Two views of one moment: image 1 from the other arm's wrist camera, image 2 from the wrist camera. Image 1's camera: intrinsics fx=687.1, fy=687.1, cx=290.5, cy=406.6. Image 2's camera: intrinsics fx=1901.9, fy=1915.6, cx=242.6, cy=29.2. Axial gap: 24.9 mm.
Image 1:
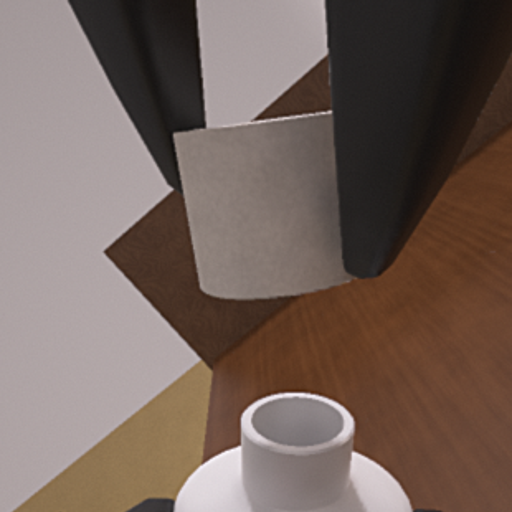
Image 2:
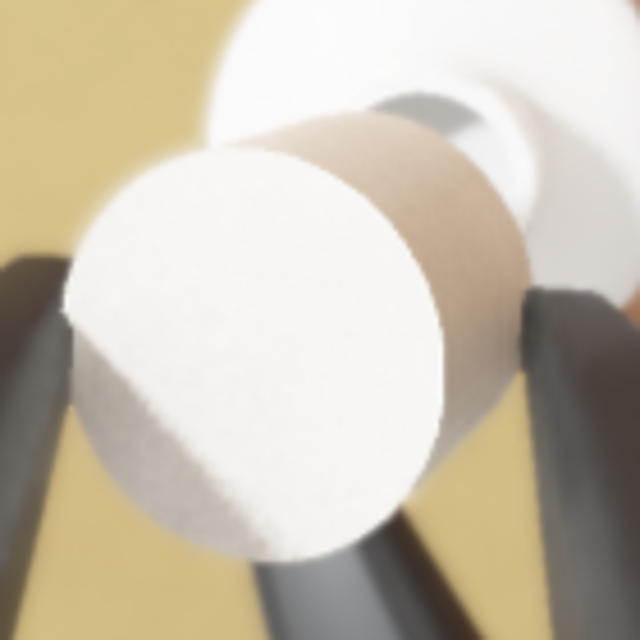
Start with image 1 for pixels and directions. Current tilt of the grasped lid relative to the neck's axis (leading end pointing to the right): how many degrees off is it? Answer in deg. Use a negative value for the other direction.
9
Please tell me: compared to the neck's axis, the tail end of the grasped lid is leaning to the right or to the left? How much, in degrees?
9° left
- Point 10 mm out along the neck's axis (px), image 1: (300,365)
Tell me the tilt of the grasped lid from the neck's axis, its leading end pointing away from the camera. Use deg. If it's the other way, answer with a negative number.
-8
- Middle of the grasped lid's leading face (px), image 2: (361,286)
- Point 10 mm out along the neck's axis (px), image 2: (408,208)
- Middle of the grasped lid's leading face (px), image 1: (284,276)
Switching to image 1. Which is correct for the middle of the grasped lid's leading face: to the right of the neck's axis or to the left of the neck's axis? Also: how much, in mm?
3 mm left
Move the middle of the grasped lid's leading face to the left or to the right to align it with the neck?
Right
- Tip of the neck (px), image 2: (421,185)
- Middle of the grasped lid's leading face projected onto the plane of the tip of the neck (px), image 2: (400,218)
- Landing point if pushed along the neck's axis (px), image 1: (279,423)
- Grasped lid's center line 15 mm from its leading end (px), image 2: (280,334)
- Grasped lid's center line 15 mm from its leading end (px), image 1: (269,166)
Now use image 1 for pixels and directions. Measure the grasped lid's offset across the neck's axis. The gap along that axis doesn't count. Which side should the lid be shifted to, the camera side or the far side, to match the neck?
The far side, 1 mm.
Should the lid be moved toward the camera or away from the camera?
away from the camera
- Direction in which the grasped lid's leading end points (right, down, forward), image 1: [0.12, 0.91, 0.39]
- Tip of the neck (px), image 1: (297,420)
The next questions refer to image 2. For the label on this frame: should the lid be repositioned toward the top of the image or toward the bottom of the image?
Top
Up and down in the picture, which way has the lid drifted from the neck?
Down
